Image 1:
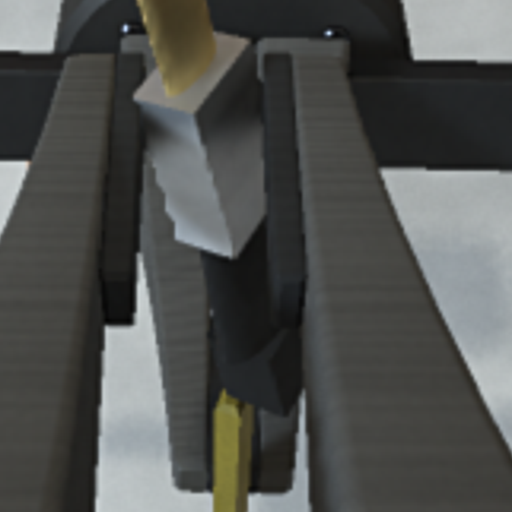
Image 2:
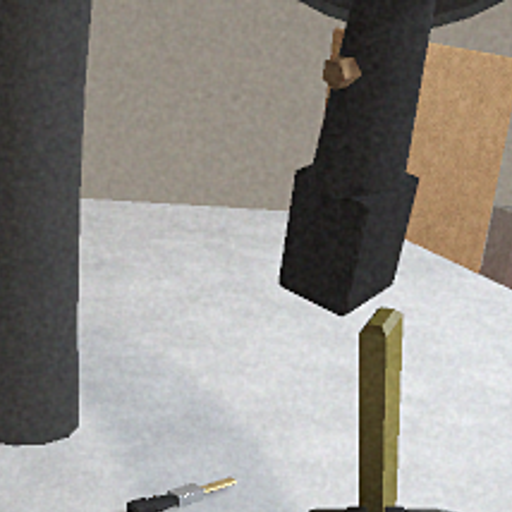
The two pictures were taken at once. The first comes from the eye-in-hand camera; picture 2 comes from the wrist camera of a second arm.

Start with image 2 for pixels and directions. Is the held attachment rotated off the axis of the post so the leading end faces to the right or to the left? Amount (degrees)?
Left, 12°

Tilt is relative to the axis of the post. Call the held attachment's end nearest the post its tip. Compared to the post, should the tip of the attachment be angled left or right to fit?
Right.

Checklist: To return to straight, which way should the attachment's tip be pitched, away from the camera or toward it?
The tip should be pitched 2° toward the camera.

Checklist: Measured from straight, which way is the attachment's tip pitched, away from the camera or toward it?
The tip is pitched 2° away from the camera.

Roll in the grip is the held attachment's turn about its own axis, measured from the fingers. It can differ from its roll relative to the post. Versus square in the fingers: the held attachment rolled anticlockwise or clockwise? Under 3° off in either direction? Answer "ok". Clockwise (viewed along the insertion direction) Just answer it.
Clockwise

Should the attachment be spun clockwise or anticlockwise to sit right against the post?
anticlockwise

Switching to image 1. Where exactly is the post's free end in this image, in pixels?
(235, 390)

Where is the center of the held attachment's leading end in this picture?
(277, 371)

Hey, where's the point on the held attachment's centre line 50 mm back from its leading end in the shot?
(180, 28)

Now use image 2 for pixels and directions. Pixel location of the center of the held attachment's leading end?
(336, 285)

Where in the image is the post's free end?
(381, 316)

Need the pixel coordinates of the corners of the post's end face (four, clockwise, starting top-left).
(381, 306), (394, 309), (382, 326), (368, 323)

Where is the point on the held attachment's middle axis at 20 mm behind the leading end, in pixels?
(381, 70)

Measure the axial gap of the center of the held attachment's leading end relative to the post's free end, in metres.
0.0035 m

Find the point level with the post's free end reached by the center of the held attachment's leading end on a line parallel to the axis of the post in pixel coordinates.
(337, 317)

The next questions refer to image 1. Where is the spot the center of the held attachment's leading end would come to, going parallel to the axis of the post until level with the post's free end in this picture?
(275, 388)
